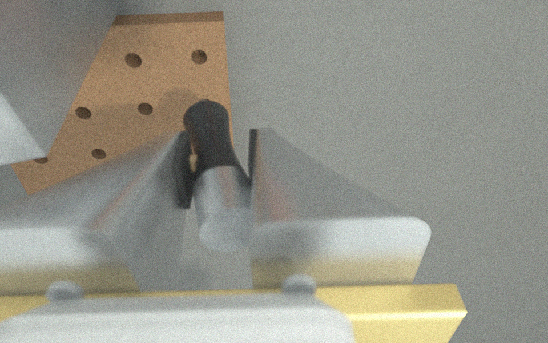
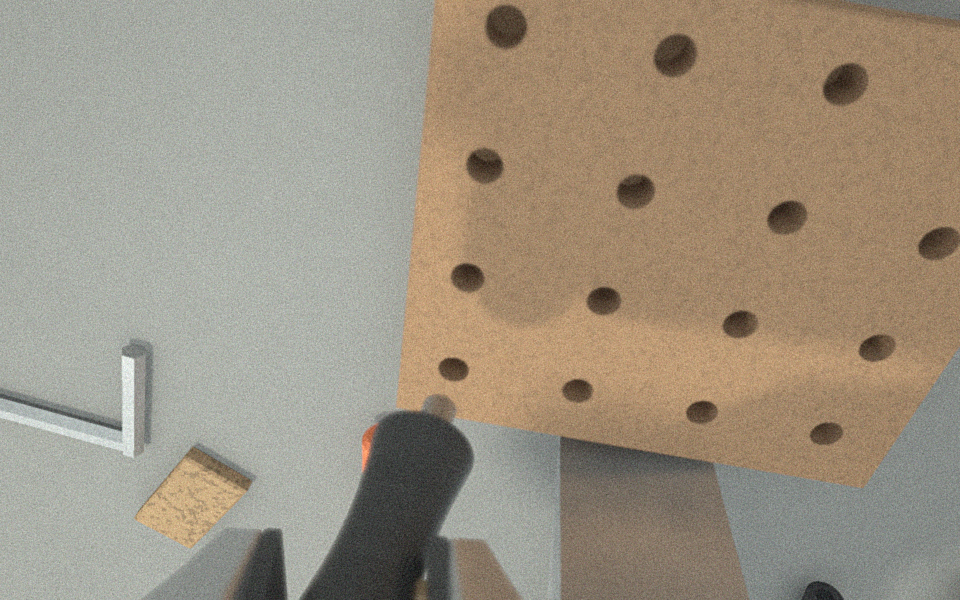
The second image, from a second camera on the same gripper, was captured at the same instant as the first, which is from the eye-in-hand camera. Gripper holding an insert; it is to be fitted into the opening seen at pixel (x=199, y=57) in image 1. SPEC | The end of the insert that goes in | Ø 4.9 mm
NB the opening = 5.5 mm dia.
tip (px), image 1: x=203, y=105
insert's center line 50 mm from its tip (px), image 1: x=229, y=217
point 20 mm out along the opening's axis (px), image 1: x=198, y=85
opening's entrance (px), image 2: x=453, y=369
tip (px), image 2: x=440, y=406
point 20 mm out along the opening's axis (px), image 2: x=436, y=453
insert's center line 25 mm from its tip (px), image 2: x=383, y=549
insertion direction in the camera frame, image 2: [0.10, -0.54, 0.84]
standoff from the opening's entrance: 18.6 mm
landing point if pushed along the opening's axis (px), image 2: x=456, y=332
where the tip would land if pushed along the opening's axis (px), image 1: x=203, y=78

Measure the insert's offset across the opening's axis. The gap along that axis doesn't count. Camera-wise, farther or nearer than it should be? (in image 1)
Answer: Farther

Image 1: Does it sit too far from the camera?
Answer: Yes.

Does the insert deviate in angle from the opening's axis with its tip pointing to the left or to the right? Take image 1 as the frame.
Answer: left

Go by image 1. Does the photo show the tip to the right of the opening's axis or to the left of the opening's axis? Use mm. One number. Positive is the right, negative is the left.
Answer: 1.4

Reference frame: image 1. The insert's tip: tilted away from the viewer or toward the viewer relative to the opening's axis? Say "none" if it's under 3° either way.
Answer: none

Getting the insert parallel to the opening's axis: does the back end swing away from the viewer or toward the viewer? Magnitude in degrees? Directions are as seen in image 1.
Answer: away, 1.1°
